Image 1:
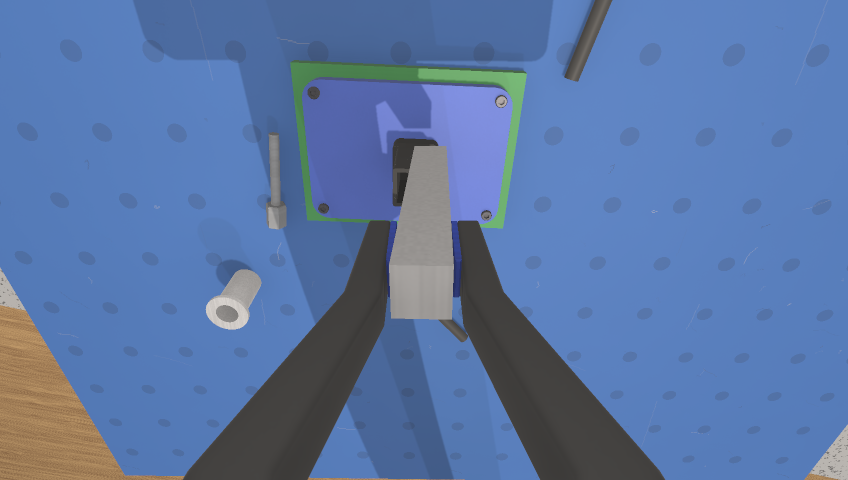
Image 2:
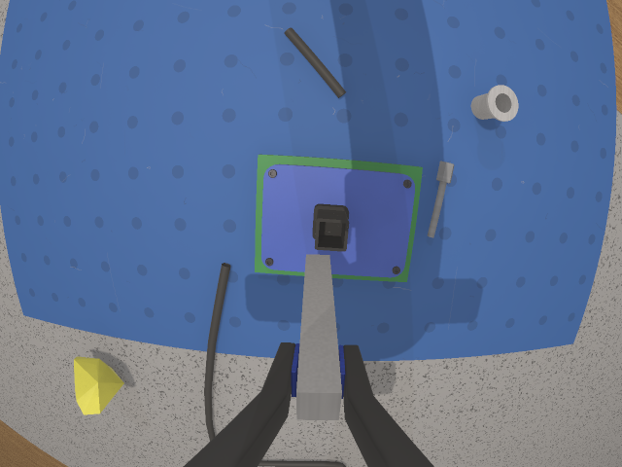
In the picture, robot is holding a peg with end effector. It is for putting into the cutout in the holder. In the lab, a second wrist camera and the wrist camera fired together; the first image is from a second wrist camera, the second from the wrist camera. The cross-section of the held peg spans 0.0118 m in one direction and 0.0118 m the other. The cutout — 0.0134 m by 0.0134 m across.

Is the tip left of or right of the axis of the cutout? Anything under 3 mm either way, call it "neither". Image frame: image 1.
Right
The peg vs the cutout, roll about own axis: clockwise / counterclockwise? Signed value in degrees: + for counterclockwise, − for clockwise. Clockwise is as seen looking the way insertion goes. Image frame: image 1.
2
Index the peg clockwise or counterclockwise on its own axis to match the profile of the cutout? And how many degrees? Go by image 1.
Clockwise, 2°
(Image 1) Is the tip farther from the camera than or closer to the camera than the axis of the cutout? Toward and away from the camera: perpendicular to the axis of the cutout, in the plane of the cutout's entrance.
Closer
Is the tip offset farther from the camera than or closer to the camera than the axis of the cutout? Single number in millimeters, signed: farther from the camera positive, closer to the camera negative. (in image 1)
-14
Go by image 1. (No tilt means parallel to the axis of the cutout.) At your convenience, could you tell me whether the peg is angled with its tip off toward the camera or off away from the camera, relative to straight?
Away
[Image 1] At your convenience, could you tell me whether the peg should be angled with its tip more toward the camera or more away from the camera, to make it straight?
Toward
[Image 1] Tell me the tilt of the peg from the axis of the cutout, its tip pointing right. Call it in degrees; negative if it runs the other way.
1
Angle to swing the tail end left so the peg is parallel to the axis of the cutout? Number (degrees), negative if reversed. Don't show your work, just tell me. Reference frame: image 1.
-1
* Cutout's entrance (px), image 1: [413, 188]
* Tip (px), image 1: [430, 161]
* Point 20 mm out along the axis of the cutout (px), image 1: [411, 210]
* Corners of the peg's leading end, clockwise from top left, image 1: [414, 145], [446, 146], [445, 177], [414, 176]
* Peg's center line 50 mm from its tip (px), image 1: [426, 211]
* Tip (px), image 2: [317, 265]
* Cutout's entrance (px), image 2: [331, 235]
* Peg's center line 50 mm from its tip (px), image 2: [318, 322]
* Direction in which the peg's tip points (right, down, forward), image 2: [0.01, -0.33, 0.94]
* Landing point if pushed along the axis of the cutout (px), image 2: [317, 260]
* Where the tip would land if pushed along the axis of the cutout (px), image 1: [430, 155]
